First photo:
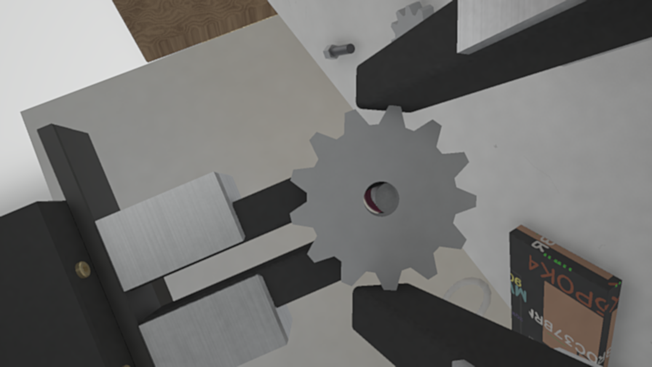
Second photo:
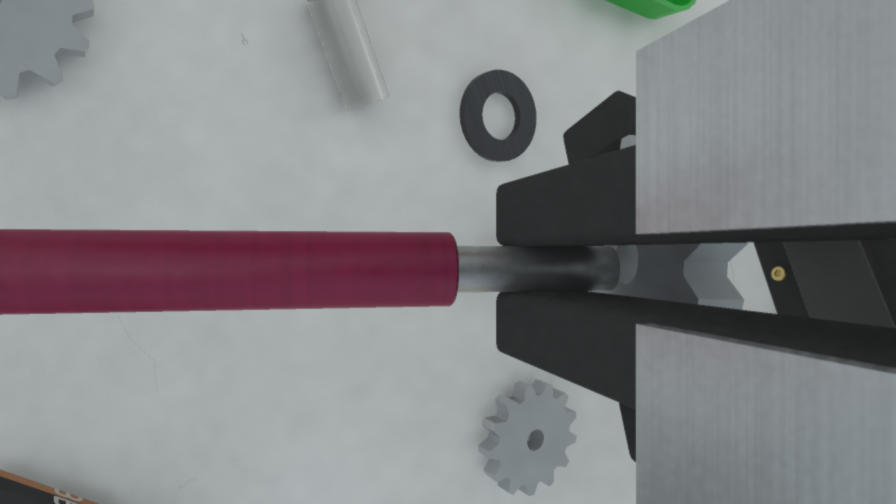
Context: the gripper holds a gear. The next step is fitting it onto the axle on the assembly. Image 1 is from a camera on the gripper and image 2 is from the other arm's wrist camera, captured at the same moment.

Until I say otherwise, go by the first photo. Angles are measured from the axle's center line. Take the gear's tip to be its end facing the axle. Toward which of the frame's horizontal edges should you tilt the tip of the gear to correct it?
Toward the bottom edge
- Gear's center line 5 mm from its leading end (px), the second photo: (647, 260)
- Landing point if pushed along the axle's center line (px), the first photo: (379, 196)
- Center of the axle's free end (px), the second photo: (609, 268)
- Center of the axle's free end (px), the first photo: (390, 198)
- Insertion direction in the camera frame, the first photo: [0.06, -0.01, 1.00]
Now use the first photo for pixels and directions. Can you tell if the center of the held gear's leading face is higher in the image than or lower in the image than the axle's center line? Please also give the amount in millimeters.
0.5 mm higher
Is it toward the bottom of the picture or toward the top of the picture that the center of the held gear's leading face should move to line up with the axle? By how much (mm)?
0.5 mm down
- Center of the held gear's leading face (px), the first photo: (379, 196)
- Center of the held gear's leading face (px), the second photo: (626, 259)
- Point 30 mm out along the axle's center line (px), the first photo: (400, 203)
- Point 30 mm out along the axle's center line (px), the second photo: (729, 267)
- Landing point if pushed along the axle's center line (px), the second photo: (616, 259)
